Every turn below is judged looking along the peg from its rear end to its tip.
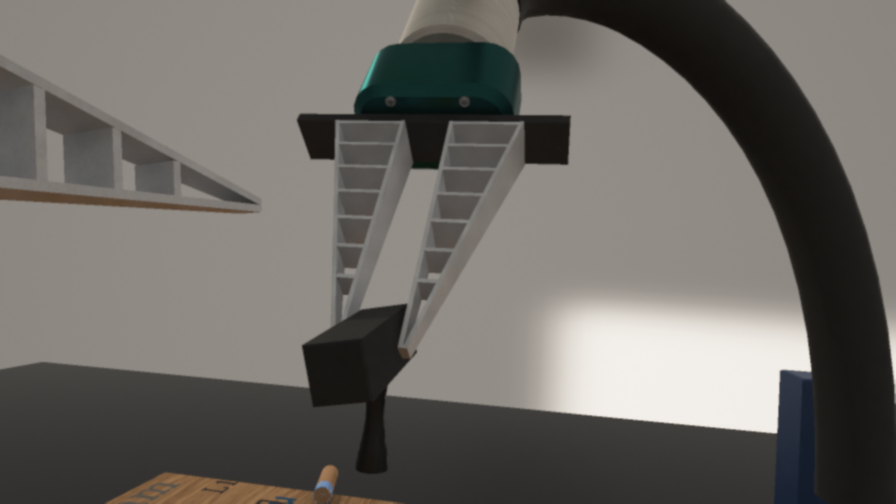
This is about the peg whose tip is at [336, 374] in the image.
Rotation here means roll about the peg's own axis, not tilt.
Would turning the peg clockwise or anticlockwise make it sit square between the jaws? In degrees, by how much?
11 degrees anticlockwise
